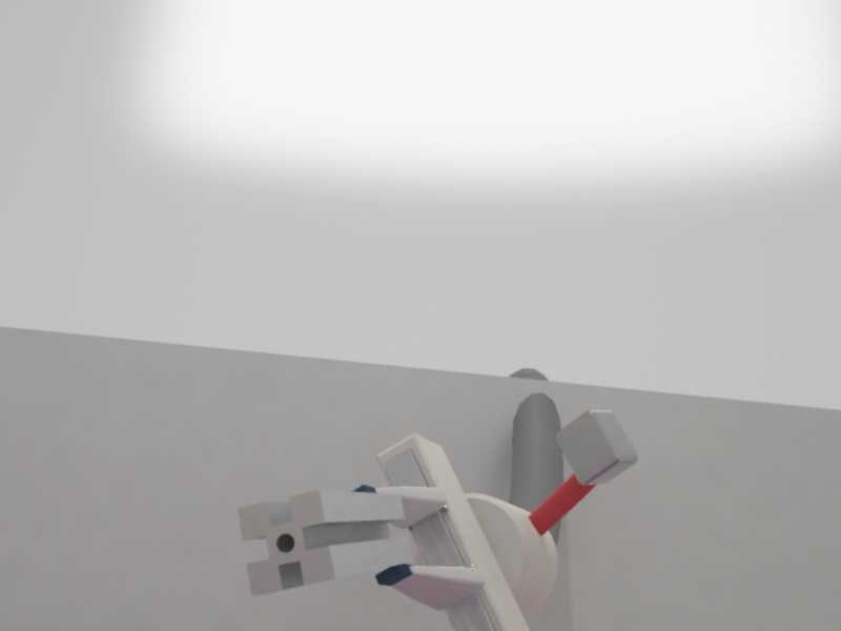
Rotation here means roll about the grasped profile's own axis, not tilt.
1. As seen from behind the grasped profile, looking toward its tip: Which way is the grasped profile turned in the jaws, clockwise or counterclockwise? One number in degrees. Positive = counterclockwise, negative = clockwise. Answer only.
15
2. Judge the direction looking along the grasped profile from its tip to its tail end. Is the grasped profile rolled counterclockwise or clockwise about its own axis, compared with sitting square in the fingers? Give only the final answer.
Clockwise
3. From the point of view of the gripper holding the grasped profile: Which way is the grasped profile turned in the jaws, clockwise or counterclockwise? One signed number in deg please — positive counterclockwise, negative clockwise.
15
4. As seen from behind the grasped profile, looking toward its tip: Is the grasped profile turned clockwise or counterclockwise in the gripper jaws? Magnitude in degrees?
15 degrees counterclockwise
